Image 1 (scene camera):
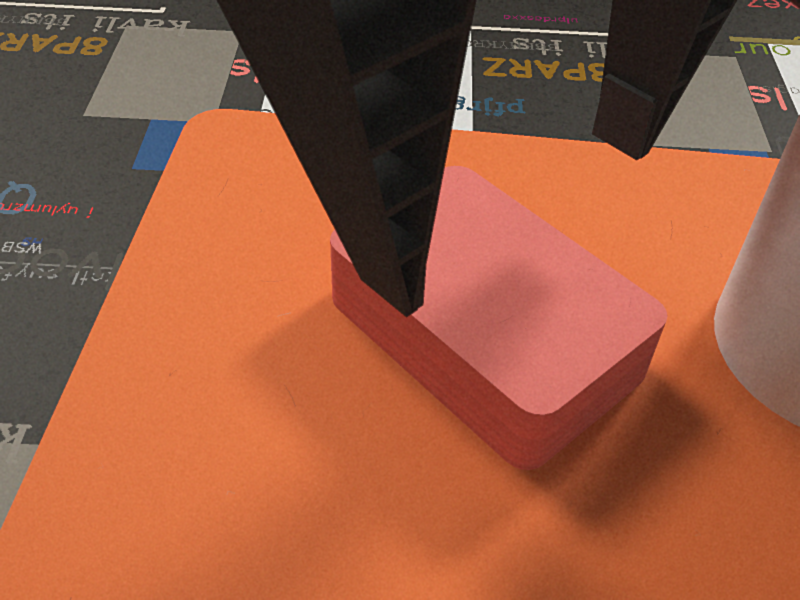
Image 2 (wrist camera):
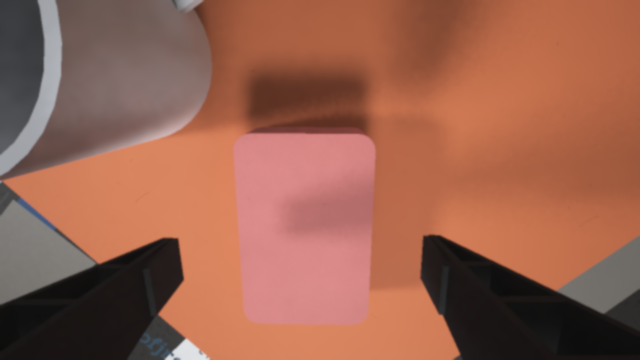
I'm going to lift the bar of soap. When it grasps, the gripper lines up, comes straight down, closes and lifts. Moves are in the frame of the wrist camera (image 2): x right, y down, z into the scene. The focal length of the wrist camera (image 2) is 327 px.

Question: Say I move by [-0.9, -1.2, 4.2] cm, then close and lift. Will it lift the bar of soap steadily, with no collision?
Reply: Yes.

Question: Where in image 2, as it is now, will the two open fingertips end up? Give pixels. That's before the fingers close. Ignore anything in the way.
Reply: [200, 214] and [376, 212]

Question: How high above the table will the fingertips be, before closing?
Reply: 1.2 cm

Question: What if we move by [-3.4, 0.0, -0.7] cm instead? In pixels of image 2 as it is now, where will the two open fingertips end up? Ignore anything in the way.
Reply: [74, 263] and [325, 261]

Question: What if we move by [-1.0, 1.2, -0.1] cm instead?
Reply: [152, 292] and [393, 290]

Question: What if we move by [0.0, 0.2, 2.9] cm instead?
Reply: [208, 248] and [401, 247]

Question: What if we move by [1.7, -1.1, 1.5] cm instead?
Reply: [238, 224] and [452, 221]

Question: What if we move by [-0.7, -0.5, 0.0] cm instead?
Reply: [163, 245] and [402, 242]

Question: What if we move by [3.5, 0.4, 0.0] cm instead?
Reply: [278, 270] and [519, 268]

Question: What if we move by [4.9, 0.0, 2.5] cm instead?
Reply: [317, 245] and [516, 243]
